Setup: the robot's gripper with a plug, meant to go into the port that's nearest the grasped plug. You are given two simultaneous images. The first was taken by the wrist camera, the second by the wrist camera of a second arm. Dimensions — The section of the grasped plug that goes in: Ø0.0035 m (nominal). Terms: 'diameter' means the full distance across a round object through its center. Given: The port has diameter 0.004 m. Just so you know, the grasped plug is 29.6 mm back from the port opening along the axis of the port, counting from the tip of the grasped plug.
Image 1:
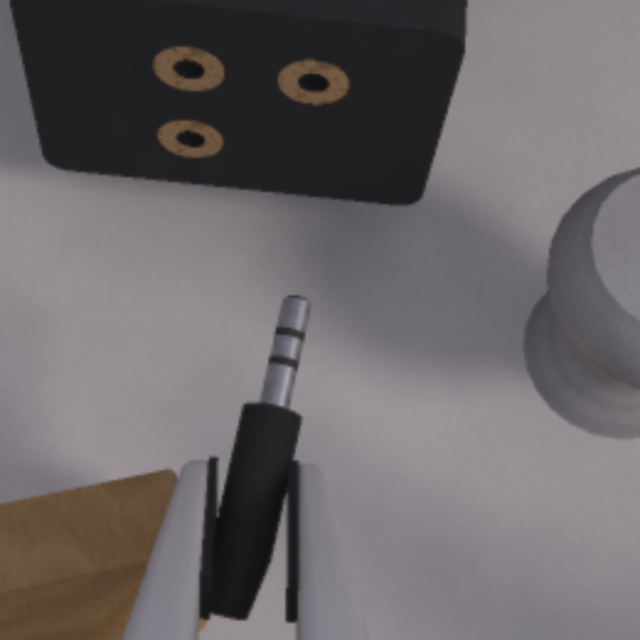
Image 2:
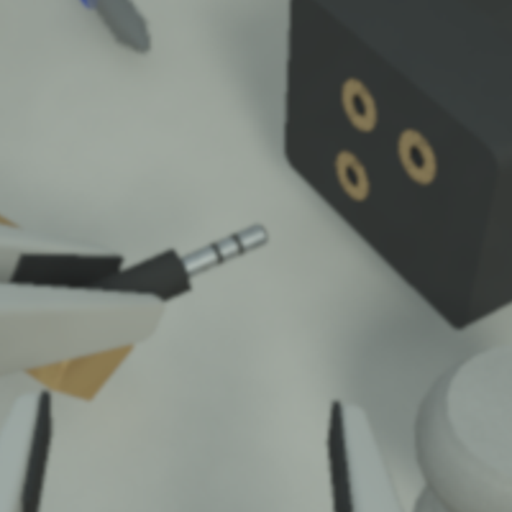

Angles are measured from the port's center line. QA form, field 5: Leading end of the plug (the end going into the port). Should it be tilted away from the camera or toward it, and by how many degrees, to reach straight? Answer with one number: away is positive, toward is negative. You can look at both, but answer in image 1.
7°
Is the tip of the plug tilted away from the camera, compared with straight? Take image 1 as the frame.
No
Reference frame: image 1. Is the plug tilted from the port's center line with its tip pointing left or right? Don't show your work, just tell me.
Right
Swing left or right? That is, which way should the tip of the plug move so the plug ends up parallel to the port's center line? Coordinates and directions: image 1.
Left
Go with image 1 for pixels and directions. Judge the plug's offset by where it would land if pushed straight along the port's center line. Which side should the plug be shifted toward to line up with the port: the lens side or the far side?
the lens side
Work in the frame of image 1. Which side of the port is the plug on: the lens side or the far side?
the far side
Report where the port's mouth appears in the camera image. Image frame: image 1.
(313, 82)
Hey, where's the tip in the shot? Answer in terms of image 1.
(297, 298)
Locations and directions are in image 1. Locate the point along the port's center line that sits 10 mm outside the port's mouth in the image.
(306, 151)
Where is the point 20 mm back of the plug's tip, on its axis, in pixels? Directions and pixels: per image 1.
(261, 462)
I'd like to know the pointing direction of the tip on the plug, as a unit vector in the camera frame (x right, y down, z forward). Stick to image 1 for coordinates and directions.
[0.21, -0.95, 0.24]
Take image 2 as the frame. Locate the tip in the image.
(264, 232)
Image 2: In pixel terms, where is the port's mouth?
(416, 157)
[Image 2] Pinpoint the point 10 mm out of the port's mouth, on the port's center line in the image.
(366, 179)
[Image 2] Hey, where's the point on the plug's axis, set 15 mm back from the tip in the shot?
(175, 272)
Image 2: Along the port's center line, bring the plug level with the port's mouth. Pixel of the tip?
(418, 162)
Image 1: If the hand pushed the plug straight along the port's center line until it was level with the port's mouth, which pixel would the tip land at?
(317, 87)
